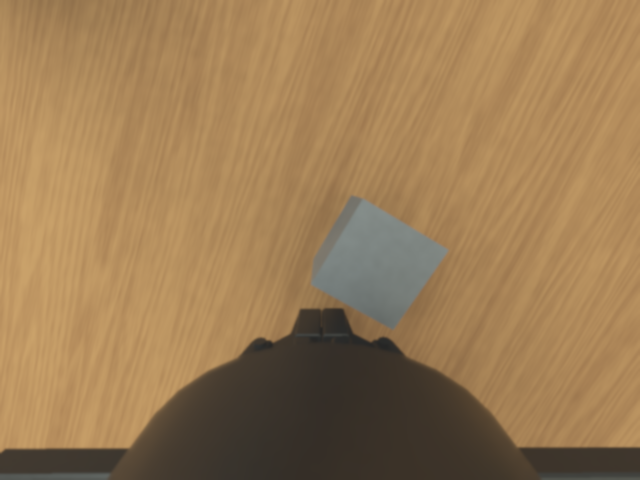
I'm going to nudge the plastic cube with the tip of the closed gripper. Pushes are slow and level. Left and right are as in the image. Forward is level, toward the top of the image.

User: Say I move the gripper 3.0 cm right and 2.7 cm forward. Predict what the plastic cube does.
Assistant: It slides, and turns counterclockwise by about 35° (seen from above).

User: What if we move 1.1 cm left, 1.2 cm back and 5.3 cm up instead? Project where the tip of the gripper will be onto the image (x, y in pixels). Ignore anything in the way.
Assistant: (282, 455)

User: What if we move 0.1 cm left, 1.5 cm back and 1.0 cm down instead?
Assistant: (320, 340)

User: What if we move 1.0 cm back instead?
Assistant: (321, 341)
